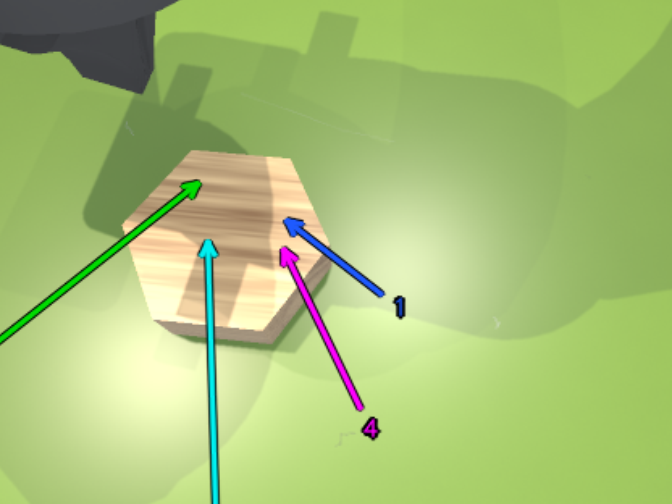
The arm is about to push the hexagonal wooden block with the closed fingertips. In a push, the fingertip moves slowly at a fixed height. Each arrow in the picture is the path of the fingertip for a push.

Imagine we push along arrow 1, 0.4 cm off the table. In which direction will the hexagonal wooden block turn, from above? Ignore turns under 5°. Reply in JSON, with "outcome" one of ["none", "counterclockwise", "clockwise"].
{"outcome": "counterclockwise"}

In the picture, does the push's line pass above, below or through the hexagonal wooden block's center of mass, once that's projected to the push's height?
Above it

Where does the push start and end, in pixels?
From (381, 294) to (287, 221)
